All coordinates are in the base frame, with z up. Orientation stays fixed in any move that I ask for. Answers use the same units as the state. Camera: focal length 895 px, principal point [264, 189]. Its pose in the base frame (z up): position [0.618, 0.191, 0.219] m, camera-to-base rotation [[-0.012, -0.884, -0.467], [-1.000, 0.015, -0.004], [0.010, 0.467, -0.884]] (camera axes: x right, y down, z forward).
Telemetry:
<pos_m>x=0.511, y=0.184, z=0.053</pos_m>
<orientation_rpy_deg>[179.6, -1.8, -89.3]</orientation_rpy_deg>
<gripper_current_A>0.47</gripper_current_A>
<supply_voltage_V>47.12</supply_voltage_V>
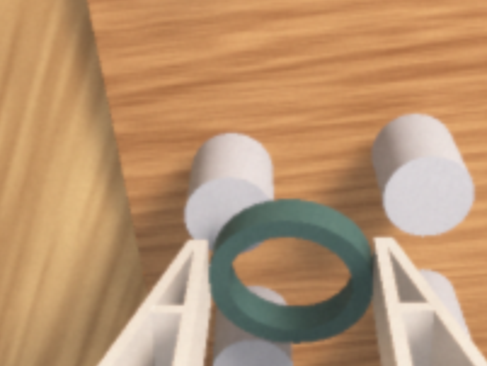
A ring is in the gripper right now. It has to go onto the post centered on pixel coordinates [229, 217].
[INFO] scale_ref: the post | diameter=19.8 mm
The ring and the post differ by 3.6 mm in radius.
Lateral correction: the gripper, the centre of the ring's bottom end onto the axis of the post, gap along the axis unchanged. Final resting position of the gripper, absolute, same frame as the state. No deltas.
x=0.521, y=0.198, z=0.053
